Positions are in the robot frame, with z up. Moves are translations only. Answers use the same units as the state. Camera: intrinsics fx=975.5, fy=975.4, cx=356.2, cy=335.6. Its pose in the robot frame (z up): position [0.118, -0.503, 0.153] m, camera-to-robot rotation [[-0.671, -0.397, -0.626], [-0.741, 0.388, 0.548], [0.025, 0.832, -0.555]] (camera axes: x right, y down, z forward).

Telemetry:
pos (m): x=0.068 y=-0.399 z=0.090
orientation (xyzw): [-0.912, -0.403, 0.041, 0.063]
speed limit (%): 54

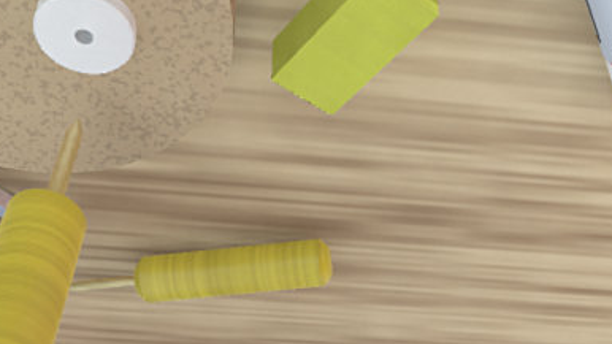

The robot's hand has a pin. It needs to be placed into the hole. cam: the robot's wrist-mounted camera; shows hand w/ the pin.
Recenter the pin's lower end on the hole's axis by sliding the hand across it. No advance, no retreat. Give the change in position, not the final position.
x=0.006 y=-0.008 z=0.000

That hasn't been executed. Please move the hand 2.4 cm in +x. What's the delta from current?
x=0.024 y=0.000 z=0.000

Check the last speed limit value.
54%
